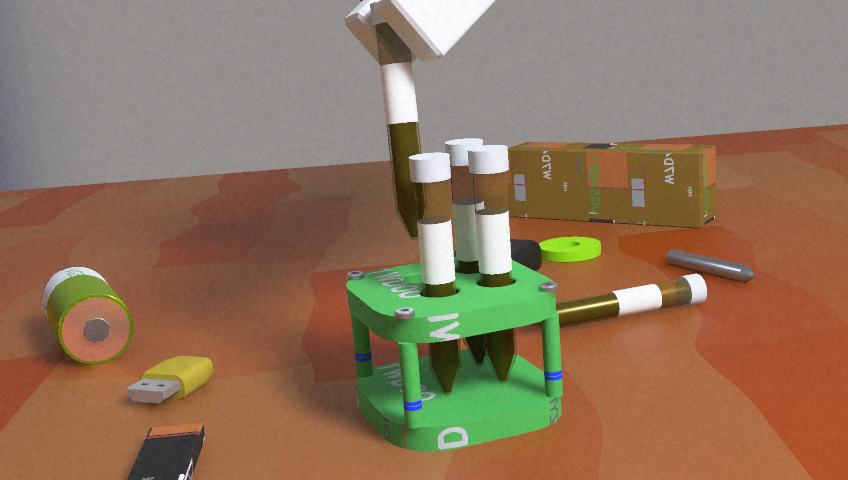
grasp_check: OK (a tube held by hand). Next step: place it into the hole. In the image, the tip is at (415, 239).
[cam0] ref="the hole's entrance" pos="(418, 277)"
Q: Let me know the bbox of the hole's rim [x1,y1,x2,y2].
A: [399, 272, 437, 283]
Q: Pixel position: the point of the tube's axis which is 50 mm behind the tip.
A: (396, 70)
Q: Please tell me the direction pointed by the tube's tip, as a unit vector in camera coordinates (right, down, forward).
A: [0.11, 0.99, 0.05]
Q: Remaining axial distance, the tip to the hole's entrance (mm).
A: 11.8 mm
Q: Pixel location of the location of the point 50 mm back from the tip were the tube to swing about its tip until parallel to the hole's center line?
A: (401, 70)
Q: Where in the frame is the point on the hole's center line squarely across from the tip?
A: (415, 239)
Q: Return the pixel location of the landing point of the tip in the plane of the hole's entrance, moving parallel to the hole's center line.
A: (418, 277)
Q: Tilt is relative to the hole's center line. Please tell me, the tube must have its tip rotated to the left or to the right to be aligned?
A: To the left.
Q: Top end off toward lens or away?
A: away
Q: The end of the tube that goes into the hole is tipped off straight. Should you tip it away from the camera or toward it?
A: away
